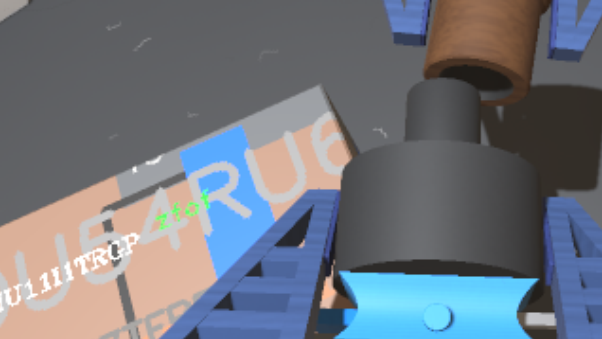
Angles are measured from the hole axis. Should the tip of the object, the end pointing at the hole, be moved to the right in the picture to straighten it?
Yes
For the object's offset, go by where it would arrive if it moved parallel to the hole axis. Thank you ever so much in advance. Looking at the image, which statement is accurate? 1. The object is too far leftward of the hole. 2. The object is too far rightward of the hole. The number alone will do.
1
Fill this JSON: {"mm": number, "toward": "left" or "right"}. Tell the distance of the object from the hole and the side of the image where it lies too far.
{"mm": 4.9, "toward": "left"}
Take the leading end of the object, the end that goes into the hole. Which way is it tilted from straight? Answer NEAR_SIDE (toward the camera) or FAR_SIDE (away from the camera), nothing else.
FAR_SIDE
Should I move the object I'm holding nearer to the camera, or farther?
I should move it nearer.
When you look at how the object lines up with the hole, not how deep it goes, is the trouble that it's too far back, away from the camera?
Yes
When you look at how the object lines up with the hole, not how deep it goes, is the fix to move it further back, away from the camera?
No
